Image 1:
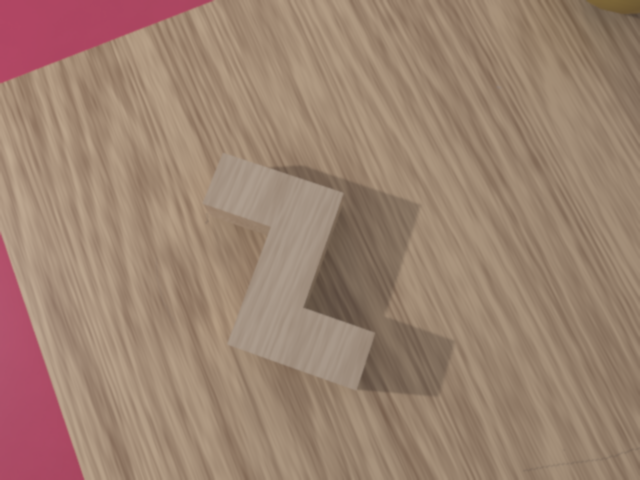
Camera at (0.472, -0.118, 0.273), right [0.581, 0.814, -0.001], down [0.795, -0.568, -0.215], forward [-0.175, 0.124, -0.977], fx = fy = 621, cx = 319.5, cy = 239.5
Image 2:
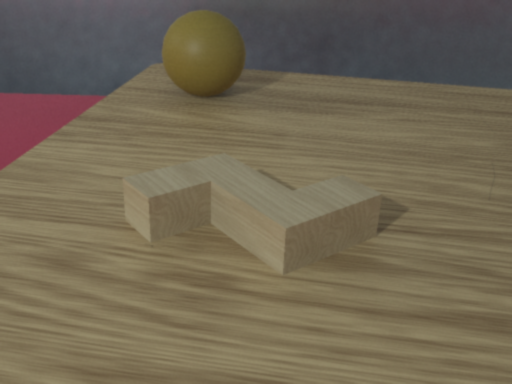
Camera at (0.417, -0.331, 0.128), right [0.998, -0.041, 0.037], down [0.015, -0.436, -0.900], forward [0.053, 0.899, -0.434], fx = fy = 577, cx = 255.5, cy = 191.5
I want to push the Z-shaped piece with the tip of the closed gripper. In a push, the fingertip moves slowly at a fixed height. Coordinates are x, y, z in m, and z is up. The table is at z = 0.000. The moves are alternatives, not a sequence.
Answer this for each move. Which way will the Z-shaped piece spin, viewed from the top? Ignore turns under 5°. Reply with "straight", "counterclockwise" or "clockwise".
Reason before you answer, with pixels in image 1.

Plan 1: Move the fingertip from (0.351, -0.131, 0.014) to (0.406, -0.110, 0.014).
Center of mass: (288, 271)
Path: (134, 165) to (245, 238)
Looking along the push, its line passes 0.001 m left of the center of mass.
That leaves almost no lever to turn it.
Answer: straight

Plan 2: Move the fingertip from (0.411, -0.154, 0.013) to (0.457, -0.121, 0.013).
Center of mass: (288, 271)
Path: (166, 306) to (292, 351)
Looking along the push, its line passes 0.031 m right of the center of mass.
Pushing on the right turns it counterclockwise.
Answer: counterclockwise

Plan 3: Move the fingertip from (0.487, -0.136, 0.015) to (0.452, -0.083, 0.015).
Center of mass: (288, 271)
Path: (304, 436) to (359, 288)
Looking along the push, its line passes 0.031 m right of the center of mass.
Pushing on the right turns it counterclockwise.
Answer: counterclockwise

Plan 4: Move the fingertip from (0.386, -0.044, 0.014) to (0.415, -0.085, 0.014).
Center of mass: (288, 271)
Path: (341, 118) to (303, 221)
Looking along the push, its line passes 0.001 m right of the center of mass.
That leaves almost no lever to turn it.
Answer: straight

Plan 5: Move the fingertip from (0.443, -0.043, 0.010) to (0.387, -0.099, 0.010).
Center of mass: (288, 271)
Path: (420, 219) to (242, 191)
Looking along the push, its line passes 0.032 m right of the center of mass.
Pushing on the right turns it counterclockwise.
Answer: counterclockwise

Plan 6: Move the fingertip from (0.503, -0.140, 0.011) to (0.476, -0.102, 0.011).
Center of mass: (288, 271)
Path: (319, 475) to (357, 360)
Looking along the push, its line passes 0.040 m right of the center of mass.
Pushing on the right turns it counterclockwise.
Answer: counterclockwise
